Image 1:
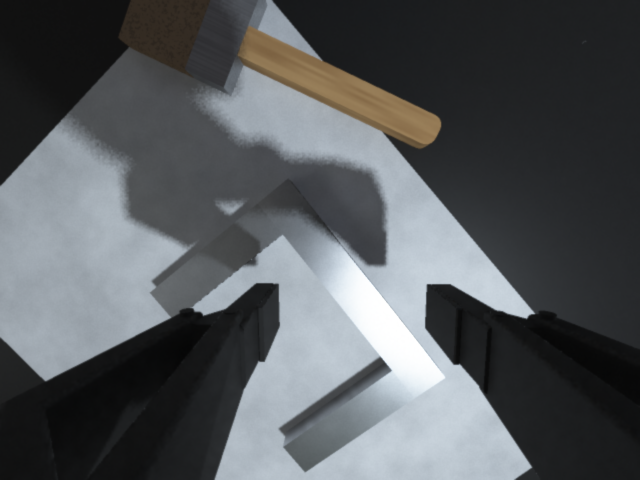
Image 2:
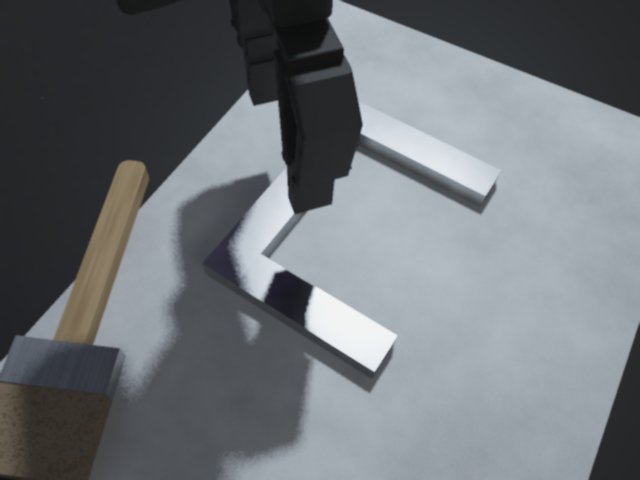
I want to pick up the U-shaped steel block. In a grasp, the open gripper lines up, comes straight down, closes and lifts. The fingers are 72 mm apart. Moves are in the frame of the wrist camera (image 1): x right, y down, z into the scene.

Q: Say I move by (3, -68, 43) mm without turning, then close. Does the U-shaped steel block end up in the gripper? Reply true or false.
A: false

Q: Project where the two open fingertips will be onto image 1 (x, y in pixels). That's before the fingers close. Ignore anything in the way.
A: (293, 185) and (403, 184)

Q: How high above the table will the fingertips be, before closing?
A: 5 mm

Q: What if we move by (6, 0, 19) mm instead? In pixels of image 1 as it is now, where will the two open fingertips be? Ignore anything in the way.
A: (295, 297) and (423, 298)

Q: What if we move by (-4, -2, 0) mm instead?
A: (271, 301) and (417, 302)

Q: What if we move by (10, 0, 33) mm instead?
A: (304, 292) and (421, 293)

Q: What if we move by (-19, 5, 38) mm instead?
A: (258, 299) and (371, 300)

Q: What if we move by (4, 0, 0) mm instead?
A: (288, 305) and (434, 306)

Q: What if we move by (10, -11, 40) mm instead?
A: (303, 272) and (416, 273)

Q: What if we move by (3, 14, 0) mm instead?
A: (284, 333) and (430, 335)
